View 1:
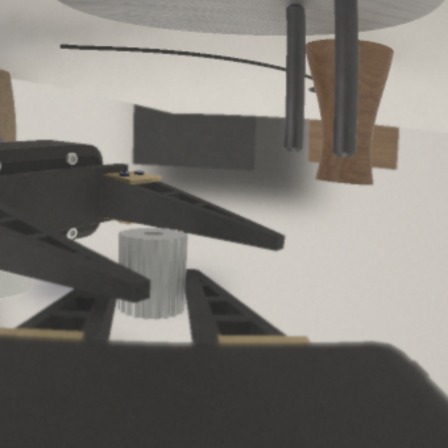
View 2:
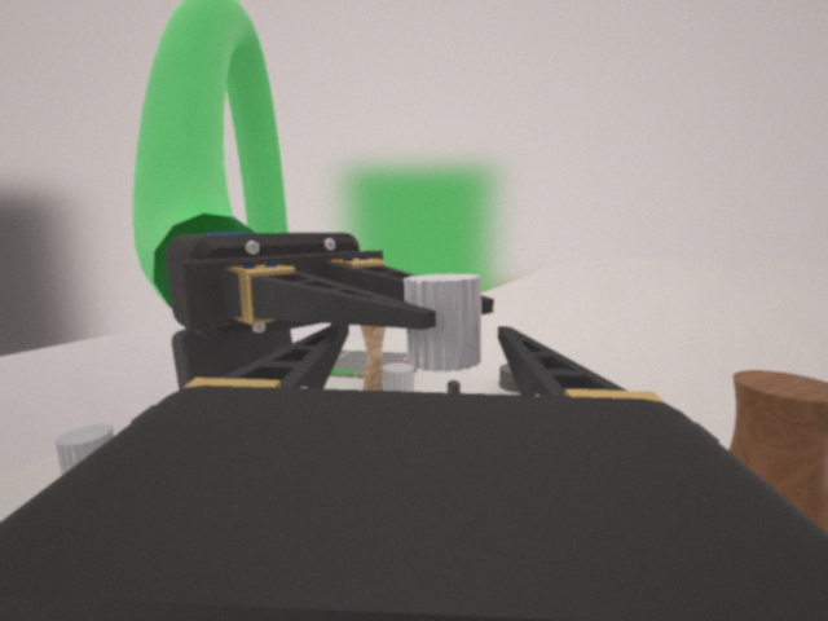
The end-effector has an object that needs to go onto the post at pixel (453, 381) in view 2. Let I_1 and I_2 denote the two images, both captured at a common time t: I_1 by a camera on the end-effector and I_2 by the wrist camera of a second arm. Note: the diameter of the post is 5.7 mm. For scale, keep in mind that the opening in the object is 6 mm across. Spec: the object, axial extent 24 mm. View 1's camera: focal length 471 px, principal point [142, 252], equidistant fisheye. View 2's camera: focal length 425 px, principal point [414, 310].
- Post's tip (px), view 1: [343, 157]
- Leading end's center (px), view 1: [153, 233]
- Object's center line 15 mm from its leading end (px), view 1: [152, 281]
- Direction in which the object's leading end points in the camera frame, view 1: [0.02, -0.98, -0.21]
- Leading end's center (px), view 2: [444, 360]
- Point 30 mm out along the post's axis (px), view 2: [453, 311]
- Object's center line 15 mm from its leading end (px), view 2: [443, 308]
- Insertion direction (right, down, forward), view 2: [0.02, 0.98, 0.19]
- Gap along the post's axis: 26.3 mm
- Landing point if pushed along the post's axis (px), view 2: [444, 447]
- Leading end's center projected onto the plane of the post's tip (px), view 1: [155, 144]
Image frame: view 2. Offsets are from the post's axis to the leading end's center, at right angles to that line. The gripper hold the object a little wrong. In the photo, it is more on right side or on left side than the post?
Left side
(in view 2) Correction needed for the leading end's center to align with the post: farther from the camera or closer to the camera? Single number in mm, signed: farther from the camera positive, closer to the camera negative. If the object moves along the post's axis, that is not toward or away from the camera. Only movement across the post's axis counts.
55.1
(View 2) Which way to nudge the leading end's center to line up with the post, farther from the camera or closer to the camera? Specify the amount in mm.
55.1 mm farther
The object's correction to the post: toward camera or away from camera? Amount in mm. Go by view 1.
Toward camera, 25.6 mm.
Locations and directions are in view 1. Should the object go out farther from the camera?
No
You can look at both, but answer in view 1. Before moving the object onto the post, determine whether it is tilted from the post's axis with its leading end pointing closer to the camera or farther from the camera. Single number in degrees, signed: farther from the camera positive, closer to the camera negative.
1.5
